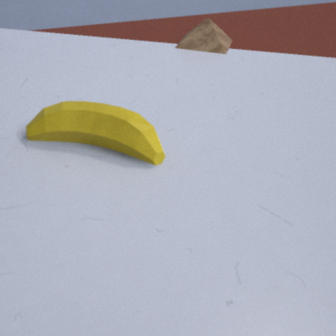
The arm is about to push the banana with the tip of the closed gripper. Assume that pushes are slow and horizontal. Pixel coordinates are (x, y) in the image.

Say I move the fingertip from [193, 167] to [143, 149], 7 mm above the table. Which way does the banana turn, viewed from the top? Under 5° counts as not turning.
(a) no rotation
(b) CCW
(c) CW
a
